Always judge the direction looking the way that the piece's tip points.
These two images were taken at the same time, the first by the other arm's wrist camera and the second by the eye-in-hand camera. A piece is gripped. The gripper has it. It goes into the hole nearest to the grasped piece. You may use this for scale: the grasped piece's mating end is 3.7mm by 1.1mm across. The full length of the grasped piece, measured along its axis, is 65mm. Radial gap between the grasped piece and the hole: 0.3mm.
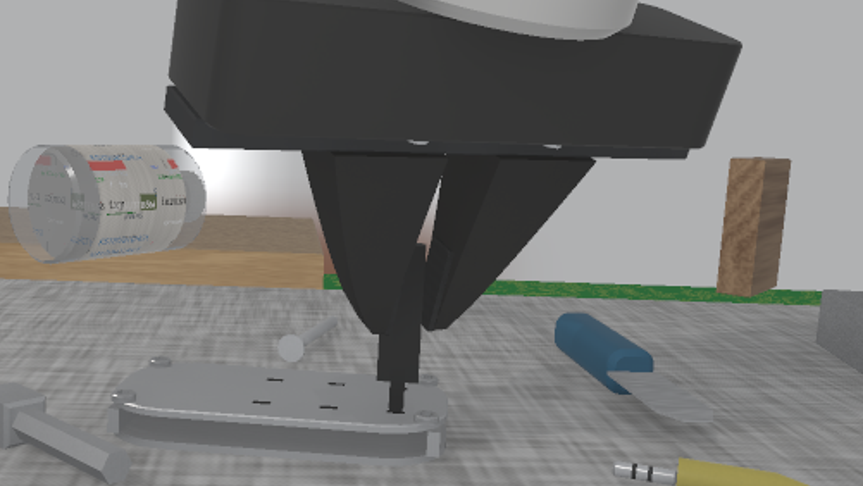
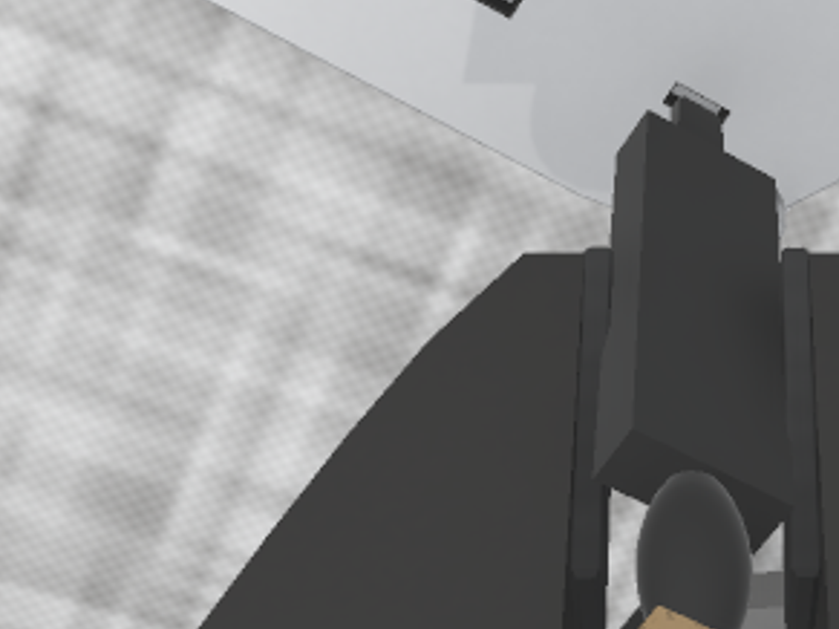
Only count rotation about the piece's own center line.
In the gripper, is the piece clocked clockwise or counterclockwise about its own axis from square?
Clockwise
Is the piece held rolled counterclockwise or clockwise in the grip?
Clockwise
